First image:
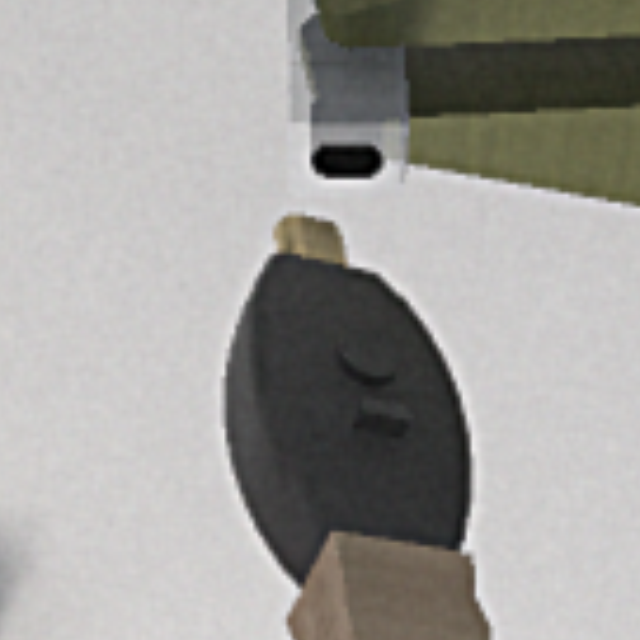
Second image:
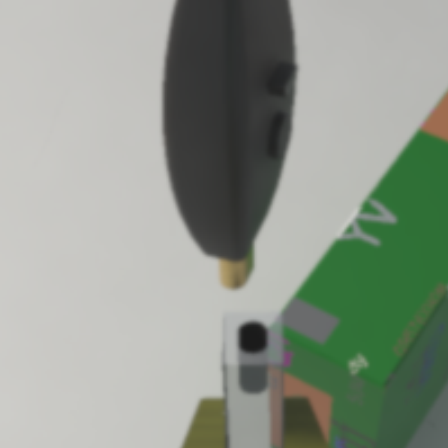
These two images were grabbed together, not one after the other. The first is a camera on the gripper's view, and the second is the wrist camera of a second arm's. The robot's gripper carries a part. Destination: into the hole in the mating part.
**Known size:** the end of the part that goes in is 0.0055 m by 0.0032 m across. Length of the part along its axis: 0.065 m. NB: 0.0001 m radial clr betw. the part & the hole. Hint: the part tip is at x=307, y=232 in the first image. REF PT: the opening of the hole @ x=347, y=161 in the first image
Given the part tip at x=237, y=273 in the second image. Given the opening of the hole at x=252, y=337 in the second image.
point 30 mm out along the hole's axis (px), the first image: x=357, y=436
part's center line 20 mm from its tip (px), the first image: x=344, y=415
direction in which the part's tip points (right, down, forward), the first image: [-0.14, -0.79, 0.59]
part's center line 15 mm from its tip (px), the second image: x=233, y=163
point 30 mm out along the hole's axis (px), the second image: x=247, y=89
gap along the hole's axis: 6.6 mm
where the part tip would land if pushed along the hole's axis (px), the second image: x=238, y=319
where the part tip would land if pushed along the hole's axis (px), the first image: x=306, y=177
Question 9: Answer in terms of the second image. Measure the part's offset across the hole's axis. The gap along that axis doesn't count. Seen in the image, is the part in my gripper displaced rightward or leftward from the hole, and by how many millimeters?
Leftward, 1.5 mm
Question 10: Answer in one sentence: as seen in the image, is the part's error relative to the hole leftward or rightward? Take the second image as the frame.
Its error is leftward.
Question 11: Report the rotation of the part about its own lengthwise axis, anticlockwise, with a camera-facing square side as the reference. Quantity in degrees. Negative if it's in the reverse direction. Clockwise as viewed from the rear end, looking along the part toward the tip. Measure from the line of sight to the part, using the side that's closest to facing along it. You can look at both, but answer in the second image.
-21
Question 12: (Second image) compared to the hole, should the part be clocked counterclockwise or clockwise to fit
counterclockwise
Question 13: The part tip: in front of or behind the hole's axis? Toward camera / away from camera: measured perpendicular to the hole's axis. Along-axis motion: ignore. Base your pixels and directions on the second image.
behind
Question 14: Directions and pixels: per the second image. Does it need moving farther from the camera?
No.
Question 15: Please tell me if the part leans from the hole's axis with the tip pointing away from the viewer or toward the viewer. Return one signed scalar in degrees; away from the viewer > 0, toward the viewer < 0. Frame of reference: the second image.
7
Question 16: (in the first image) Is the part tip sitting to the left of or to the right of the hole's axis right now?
left
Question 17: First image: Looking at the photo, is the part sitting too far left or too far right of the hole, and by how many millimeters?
Too far left, 3.2 mm
